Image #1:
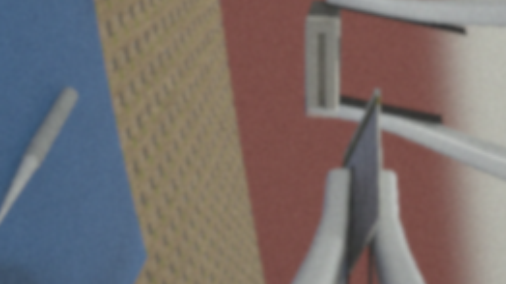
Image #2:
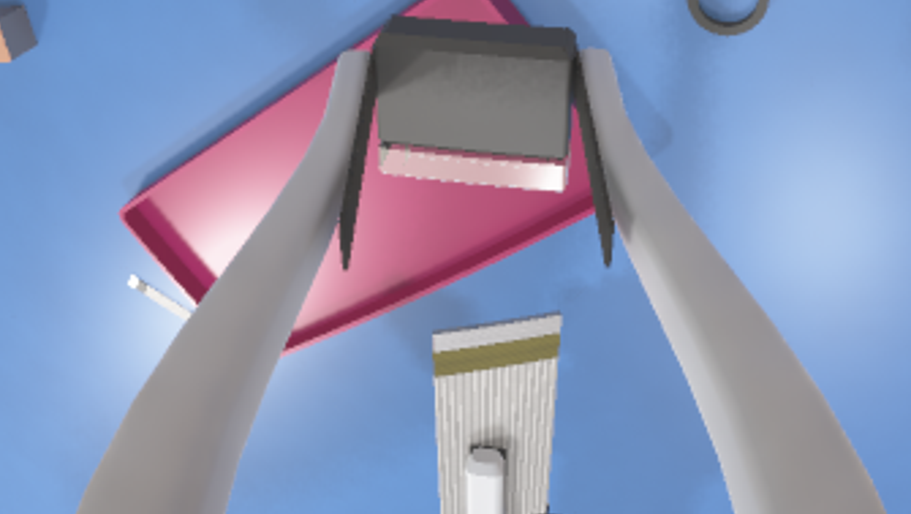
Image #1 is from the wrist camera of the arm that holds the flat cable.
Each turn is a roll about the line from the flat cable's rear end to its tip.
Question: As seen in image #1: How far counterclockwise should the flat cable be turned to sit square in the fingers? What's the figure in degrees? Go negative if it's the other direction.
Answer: 22.5
